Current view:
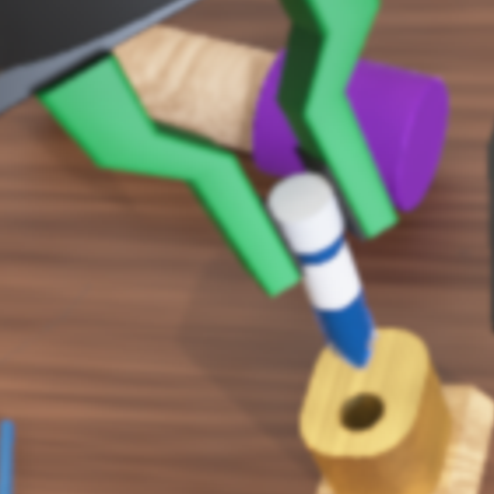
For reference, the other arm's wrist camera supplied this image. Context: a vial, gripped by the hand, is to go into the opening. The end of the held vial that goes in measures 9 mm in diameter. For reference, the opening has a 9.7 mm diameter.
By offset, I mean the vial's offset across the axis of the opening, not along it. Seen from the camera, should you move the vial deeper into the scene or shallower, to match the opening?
Deeper
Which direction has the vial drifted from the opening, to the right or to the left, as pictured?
It has drifted to the right.
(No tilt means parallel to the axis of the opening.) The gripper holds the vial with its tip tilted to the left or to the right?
The tip is tilted to the left.
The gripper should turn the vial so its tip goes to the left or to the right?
So the tip goes to the right.
